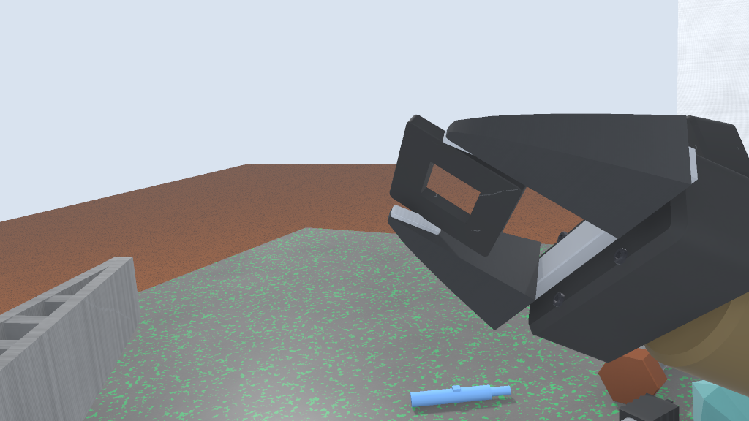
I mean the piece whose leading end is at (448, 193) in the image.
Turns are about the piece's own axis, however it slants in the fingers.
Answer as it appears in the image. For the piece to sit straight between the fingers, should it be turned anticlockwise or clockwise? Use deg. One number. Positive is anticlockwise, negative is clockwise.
-11
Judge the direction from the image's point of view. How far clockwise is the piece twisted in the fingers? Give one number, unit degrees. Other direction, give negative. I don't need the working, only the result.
-11
